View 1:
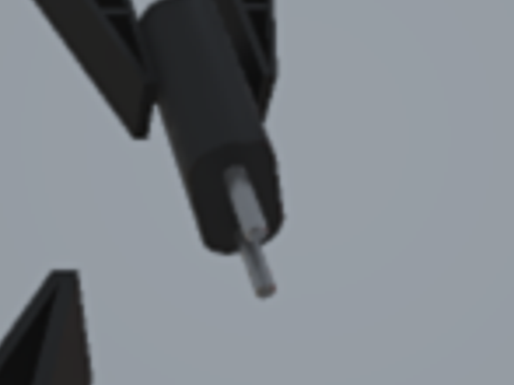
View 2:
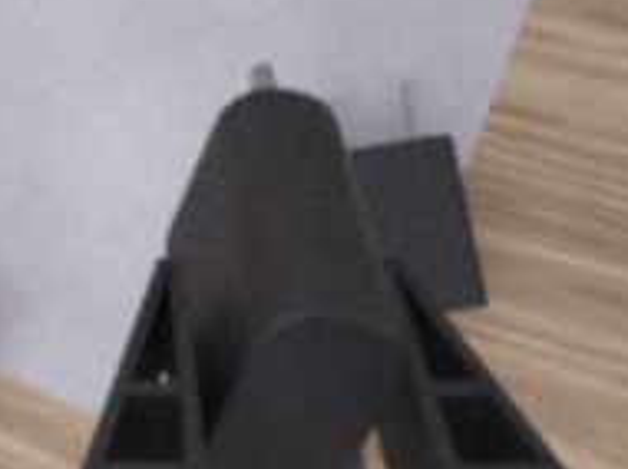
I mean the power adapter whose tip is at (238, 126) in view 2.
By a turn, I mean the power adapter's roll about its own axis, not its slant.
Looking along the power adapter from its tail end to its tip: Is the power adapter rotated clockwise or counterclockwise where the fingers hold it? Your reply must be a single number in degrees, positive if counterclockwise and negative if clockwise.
-17
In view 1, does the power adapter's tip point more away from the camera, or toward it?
toward
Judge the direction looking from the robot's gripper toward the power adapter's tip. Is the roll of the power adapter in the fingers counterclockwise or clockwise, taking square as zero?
clockwise
